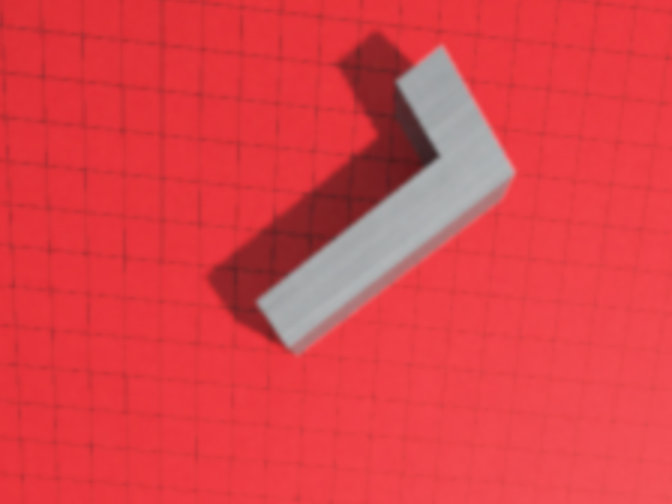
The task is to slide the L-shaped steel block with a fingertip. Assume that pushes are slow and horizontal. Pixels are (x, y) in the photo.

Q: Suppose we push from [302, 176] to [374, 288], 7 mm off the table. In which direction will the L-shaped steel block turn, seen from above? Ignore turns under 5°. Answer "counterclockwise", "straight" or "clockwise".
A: counterclockwise
